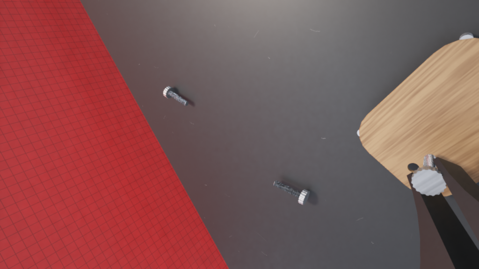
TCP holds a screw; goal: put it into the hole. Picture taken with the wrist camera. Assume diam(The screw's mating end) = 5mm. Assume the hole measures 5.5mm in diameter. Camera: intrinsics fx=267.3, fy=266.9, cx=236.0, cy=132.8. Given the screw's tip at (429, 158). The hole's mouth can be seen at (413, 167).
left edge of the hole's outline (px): (407, 166)
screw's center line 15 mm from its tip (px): (429, 170)
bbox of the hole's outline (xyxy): [407, 163, 419, 172]
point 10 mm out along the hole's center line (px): (410, 175)
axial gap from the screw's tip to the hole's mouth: 5.7 mm
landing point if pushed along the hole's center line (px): (431, 153)
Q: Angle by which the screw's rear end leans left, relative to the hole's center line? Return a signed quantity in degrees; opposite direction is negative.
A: -3
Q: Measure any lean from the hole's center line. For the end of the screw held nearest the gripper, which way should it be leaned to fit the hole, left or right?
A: left
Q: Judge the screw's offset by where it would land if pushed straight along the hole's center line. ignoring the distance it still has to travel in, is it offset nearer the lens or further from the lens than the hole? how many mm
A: nearer the lens, 10.1 mm
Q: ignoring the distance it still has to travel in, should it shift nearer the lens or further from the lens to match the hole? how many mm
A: further from the lens, 10.1 mm
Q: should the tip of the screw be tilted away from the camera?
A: no
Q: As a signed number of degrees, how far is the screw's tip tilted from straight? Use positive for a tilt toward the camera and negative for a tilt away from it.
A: -4°
